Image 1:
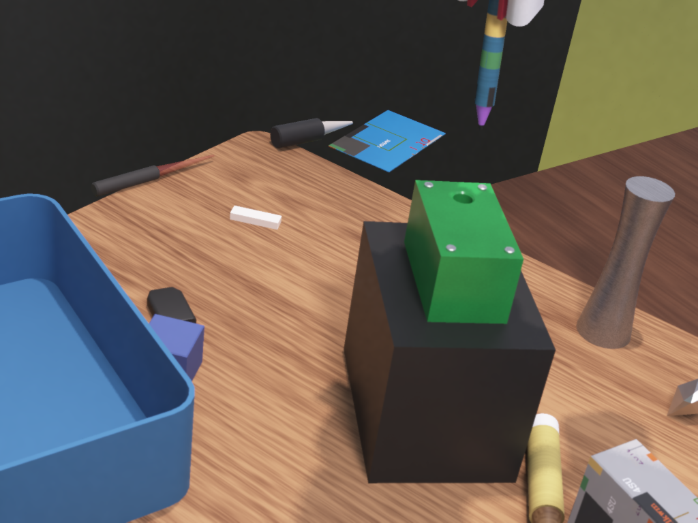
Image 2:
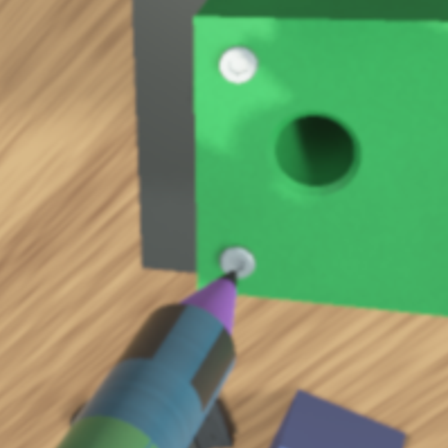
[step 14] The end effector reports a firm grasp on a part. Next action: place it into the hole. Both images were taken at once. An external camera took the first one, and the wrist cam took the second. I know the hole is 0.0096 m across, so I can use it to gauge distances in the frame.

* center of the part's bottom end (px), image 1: [480, 131]
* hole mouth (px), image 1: [463, 197]
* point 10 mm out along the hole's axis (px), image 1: [467, 179]
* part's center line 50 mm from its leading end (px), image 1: [495, 25]
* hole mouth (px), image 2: [313, 154]
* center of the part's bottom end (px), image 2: [233, 273]
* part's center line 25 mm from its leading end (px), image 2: [142, 416]
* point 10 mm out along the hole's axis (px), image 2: [299, 189]
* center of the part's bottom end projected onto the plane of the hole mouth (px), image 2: [293, 136]
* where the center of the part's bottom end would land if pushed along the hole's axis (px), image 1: [466, 194]
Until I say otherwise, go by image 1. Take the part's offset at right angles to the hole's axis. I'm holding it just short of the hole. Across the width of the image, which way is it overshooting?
To the right.
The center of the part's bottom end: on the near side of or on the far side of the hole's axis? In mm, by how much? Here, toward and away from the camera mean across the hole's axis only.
far side, 3 mm
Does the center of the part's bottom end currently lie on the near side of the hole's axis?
no
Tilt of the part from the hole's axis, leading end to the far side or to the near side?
near side
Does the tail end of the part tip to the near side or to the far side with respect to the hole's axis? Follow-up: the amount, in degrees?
far side, 5 degrees
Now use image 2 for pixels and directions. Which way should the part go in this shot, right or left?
It should go right.
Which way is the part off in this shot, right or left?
It's off to the left.
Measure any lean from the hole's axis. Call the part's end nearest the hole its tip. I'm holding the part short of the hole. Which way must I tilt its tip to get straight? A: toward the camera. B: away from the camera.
B
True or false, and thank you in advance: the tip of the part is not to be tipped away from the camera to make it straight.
False
